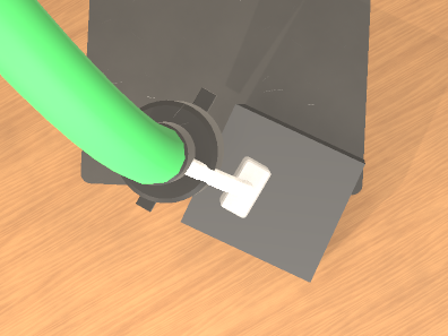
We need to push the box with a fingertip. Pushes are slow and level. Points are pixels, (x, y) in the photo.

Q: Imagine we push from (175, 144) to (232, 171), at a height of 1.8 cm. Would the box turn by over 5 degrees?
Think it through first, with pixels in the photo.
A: In the photo, it goes mostly right.
The center of mass is at (276, 189).
The push's line passes through the center of mass.
Pushing right, through the center of mass, slides it with almost no turn.
Answer: No
